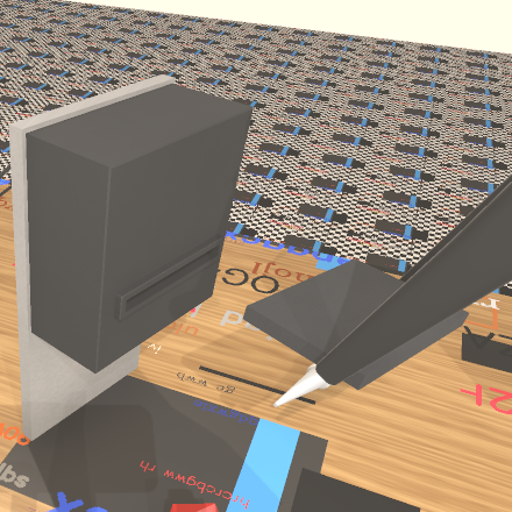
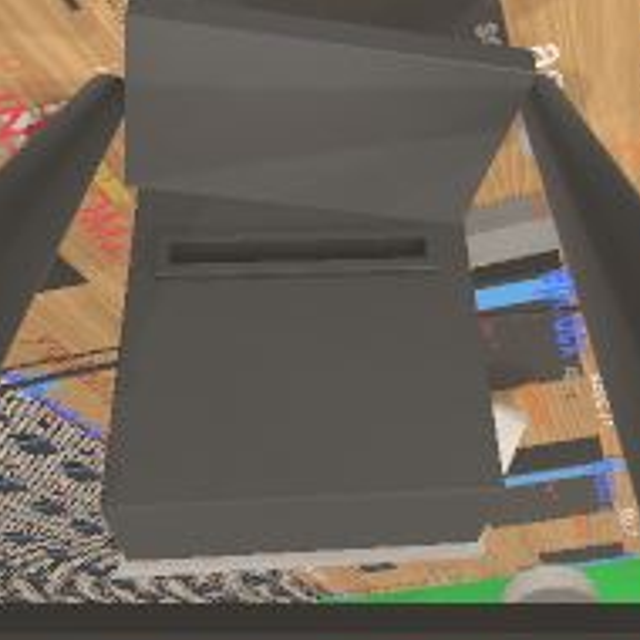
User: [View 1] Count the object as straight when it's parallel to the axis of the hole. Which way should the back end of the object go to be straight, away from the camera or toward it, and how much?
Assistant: Away from the camera, 7 degrees.
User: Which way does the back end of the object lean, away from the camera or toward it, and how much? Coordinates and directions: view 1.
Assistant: Toward the camera, 7 degrees.
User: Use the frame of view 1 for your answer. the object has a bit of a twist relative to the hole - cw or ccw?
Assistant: cw
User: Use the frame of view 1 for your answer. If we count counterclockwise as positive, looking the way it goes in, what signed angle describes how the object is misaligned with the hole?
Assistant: -4°
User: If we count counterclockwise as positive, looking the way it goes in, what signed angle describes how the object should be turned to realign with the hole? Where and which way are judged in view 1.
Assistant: 4°
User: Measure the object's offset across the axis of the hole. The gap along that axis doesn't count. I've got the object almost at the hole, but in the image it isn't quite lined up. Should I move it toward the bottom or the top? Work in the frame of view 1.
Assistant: bottom
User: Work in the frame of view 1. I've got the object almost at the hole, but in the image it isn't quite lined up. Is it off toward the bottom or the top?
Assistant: top
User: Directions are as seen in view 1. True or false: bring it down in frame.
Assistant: True
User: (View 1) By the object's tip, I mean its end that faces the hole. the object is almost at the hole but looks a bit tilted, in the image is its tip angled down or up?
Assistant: its tip is angled up.
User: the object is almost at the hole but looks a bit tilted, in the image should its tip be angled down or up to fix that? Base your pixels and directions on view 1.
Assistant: its tip should be angled down.
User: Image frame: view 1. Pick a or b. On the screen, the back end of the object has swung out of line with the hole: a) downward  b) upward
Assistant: a
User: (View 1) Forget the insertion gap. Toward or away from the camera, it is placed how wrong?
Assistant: Too much toward the camera
